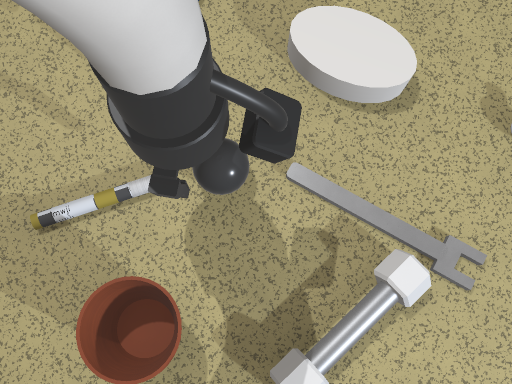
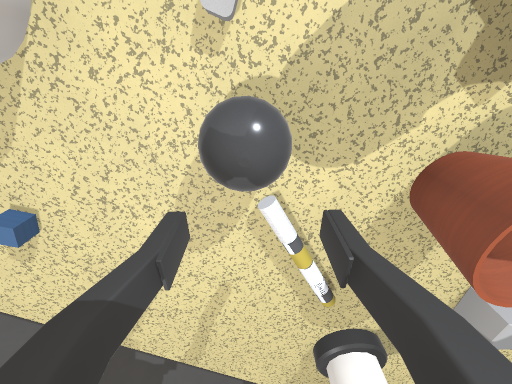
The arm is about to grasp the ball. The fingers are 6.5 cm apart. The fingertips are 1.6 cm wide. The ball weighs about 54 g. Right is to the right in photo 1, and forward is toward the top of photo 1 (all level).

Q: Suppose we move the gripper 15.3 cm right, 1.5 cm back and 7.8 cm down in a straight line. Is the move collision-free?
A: No.
